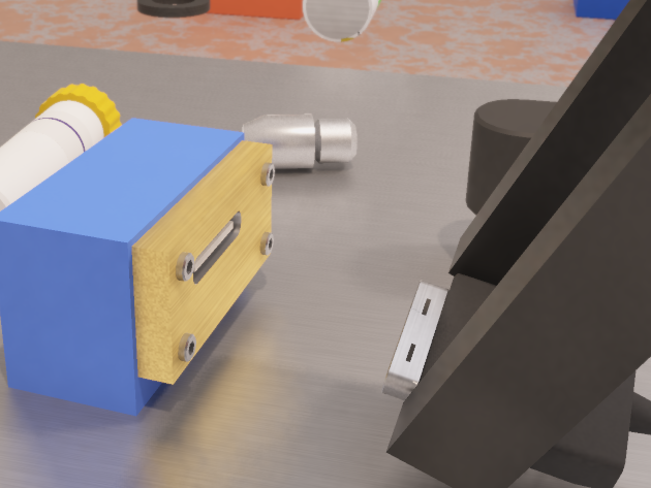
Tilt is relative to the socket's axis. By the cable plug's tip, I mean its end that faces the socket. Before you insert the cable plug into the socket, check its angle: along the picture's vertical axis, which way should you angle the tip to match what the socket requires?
Down

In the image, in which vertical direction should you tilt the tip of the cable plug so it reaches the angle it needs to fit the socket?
Down

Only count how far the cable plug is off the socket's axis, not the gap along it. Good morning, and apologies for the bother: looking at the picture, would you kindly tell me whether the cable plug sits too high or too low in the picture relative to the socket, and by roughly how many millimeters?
Too low, by 10.9 mm

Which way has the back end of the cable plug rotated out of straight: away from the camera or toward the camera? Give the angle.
Away from the camera, 6°

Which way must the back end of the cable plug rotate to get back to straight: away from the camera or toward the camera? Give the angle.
Toward the camera, 6°

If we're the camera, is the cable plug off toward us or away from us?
toward us

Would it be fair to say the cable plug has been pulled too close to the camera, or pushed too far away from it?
pulled

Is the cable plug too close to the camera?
Yes.
